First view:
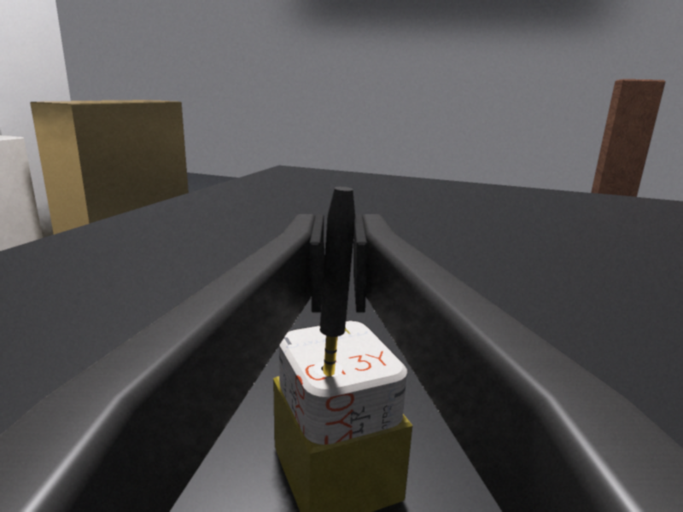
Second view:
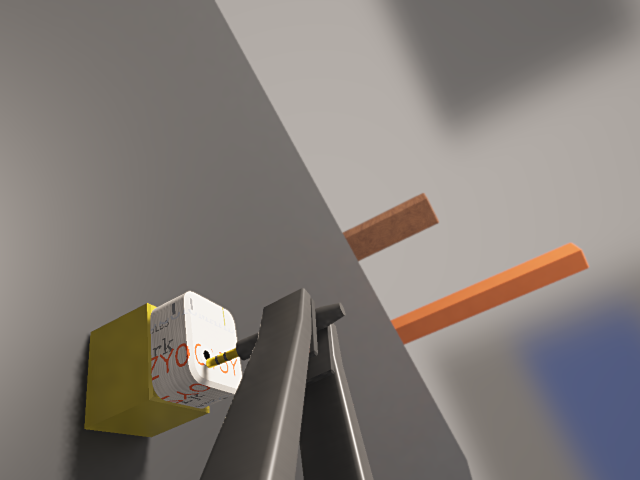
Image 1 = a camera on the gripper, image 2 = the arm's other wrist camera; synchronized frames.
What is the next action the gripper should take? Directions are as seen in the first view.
Tilt the held audio plug's rear end 2.5° to the left, pivoting on its tip. Move the held audio plug 4 mm further from the camera. Then push it straight in.

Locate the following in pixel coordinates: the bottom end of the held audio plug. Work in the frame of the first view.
[328, 374]

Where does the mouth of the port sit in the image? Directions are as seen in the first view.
[328, 368]

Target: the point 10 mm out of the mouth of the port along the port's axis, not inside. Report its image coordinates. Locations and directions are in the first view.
[328, 338]

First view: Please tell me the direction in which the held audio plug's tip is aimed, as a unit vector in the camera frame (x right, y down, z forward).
[-0.08, 0.94, 0.33]

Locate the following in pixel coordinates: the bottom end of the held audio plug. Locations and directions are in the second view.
[207, 364]

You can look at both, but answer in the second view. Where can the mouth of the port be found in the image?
[206, 355]

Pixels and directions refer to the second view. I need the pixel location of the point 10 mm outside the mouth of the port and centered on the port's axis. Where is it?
[229, 345]

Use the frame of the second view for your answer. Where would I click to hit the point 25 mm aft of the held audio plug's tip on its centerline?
[268, 339]

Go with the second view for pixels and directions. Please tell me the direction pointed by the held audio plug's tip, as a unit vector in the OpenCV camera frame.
[-0.89, 0.40, 0.21]

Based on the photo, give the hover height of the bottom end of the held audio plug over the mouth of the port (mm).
1 mm

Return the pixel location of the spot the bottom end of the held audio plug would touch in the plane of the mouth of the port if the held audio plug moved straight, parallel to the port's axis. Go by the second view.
[205, 365]

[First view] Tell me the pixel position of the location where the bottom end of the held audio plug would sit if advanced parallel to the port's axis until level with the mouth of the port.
[328, 377]

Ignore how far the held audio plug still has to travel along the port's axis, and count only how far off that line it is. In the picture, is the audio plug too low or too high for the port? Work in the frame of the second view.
It's too low in the picture.
